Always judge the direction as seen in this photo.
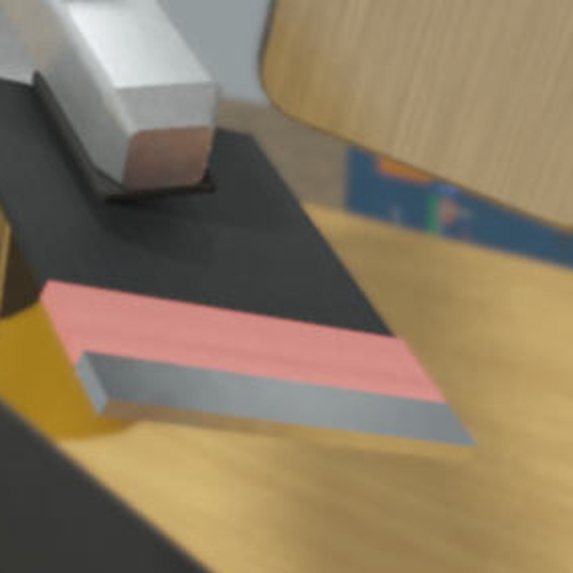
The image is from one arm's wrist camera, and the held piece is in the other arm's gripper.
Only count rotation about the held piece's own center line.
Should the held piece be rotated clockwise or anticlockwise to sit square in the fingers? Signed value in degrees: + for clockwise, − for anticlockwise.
-17
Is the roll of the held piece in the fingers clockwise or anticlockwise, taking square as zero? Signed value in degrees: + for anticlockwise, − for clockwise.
-17
